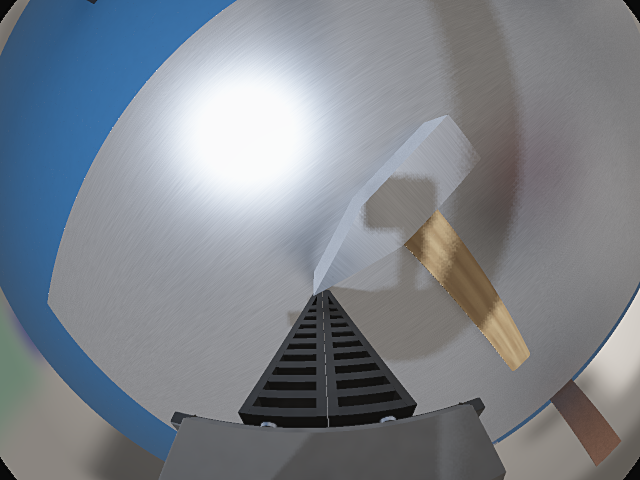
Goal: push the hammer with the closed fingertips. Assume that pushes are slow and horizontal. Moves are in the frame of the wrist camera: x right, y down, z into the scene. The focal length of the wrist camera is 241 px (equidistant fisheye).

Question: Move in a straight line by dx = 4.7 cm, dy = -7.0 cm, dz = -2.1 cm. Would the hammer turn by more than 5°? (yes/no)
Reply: yes

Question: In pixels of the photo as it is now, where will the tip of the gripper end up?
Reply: [403, 183]
